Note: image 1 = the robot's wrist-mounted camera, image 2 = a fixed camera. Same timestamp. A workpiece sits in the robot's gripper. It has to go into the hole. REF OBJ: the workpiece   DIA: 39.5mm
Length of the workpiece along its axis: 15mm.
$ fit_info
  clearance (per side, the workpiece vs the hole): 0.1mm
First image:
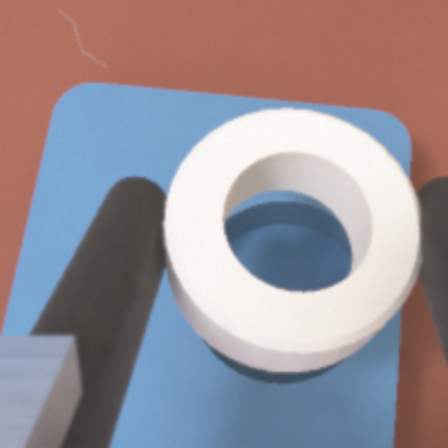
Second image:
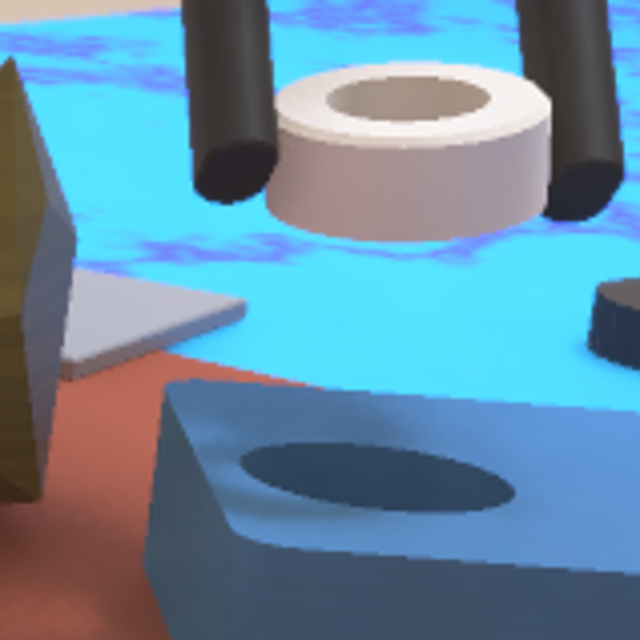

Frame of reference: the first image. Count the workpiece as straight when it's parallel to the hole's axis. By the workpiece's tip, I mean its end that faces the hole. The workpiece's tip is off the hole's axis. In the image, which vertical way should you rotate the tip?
Up

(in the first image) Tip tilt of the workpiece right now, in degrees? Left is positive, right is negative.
+8°

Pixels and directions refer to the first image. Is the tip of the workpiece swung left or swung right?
It's swung left.

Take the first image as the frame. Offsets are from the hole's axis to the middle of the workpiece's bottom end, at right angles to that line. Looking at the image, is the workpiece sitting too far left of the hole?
No

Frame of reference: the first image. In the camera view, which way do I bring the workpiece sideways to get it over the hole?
To the left

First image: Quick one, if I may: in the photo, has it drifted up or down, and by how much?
Down, 2.1 mm

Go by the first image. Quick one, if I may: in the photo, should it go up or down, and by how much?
Up, 2.1 mm
